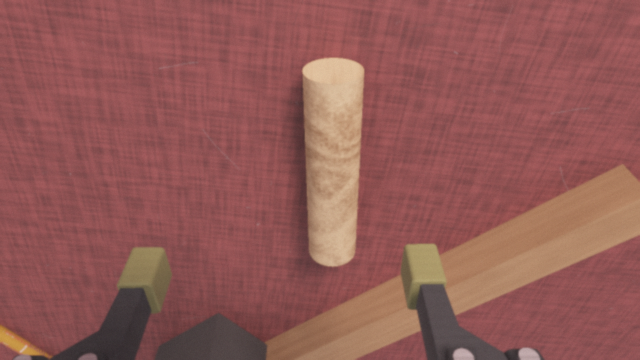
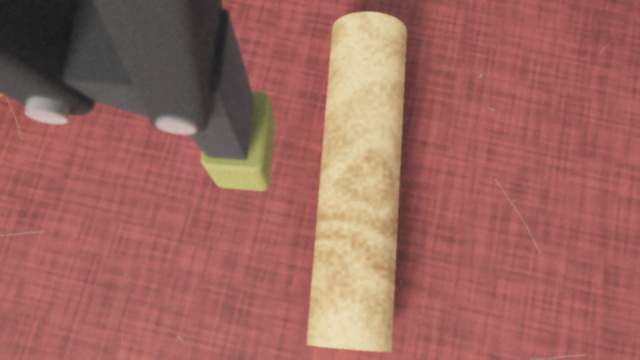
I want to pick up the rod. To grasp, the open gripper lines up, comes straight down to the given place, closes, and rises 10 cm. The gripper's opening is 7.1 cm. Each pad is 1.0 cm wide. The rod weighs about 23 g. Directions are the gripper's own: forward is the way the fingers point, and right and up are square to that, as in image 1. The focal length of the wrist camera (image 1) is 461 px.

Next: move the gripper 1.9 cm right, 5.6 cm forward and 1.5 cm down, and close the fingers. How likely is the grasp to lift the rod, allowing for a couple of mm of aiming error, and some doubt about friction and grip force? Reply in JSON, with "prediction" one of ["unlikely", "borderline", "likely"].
{"prediction": "borderline"}

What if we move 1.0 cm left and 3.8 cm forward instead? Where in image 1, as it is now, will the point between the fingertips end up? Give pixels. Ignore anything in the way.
(262, 184)

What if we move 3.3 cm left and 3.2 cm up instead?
(155, 178)
